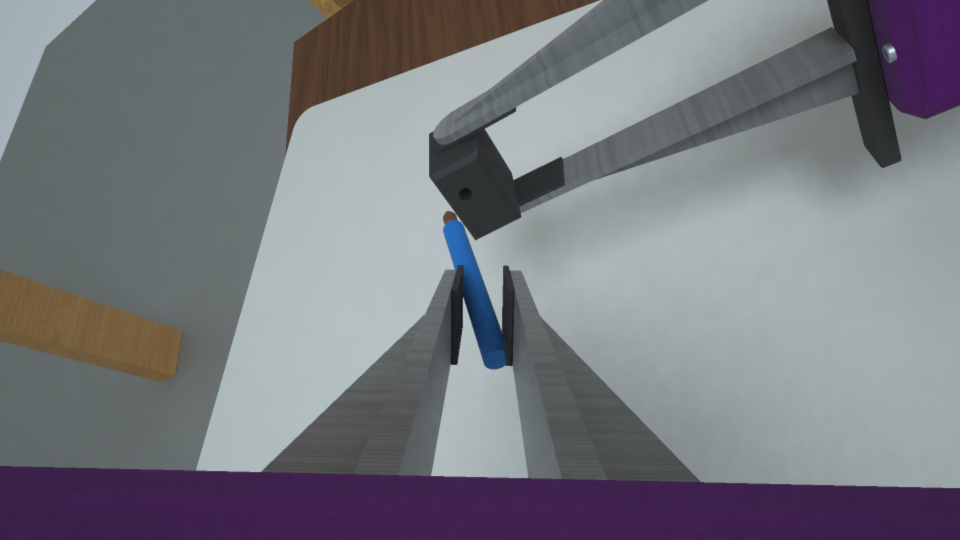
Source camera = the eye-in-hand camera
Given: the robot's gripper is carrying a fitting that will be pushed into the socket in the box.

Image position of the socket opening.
(465, 194)
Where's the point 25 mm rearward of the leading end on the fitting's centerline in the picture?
(465, 263)
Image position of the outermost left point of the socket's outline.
(458, 194)
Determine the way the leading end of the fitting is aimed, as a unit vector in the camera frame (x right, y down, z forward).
[-0.22, -0.61, 0.76]
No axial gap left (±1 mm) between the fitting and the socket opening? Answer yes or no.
No
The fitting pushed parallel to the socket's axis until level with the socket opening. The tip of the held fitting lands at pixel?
(446, 186)
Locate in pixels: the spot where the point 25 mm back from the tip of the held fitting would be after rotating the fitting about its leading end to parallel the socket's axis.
(450, 265)
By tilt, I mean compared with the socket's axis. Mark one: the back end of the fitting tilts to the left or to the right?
right
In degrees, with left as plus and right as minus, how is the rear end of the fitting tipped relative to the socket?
-9°
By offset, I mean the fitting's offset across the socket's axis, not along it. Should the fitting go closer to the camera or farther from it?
Farther
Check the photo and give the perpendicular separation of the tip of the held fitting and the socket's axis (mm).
6.8
